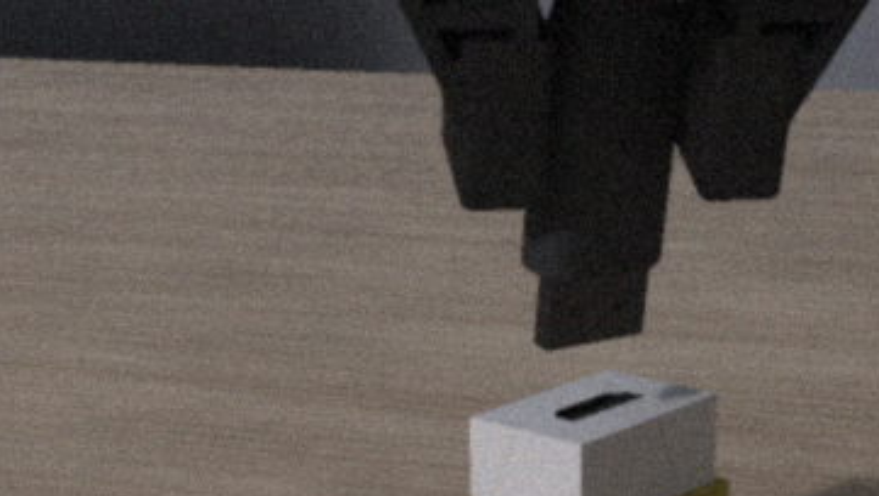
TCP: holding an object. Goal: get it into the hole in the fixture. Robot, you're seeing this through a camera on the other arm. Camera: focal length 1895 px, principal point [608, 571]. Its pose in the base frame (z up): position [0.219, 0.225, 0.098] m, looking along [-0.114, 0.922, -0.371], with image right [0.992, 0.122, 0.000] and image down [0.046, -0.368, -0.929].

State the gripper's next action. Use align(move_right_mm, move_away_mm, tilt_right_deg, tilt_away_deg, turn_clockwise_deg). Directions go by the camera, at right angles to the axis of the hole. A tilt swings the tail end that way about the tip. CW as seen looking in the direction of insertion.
align(1.4, 8.3, -6, 7, -14)
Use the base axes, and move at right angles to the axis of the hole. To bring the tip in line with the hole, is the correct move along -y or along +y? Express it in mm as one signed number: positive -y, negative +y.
-8.4
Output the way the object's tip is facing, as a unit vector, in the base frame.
[-0.11, 0.11, -0.99]
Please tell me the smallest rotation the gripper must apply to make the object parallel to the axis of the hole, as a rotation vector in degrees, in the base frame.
[-6, -7, 0]
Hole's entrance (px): [595, 405]
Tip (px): [583, 337]
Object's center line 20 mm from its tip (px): [600, 171]
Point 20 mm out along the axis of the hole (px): [595, 244]
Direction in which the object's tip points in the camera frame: [-0.10, 0.87, 0.48]
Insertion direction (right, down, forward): [0.00, 0.93, 0.37]
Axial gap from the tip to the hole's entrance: 10.8 mm
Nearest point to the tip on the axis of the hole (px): [595, 319]
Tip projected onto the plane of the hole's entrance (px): [584, 425]
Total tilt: 9°
